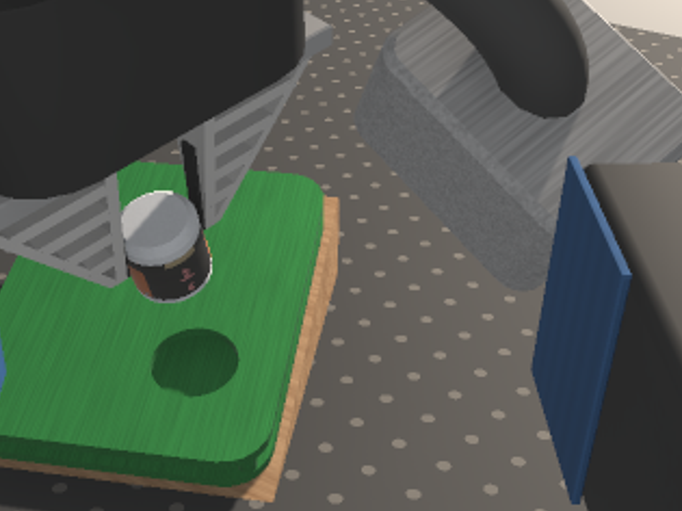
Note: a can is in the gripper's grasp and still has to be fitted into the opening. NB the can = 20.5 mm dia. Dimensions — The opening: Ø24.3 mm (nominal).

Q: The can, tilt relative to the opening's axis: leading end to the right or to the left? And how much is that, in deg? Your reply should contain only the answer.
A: 7° right
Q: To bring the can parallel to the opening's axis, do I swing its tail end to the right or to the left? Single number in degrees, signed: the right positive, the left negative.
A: 7
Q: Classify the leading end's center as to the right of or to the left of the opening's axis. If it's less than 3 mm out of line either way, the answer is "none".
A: none
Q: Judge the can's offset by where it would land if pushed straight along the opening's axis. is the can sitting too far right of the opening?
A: no
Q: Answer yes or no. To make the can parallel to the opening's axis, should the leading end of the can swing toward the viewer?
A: Yes
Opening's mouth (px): [194, 361]
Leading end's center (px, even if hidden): [174, 273]
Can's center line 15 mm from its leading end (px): [161, 239]
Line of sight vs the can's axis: 37°
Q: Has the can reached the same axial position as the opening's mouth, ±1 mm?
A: No
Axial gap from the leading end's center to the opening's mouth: 31.6 mm
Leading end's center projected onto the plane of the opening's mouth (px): [187, 355]
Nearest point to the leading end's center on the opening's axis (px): [181, 280]
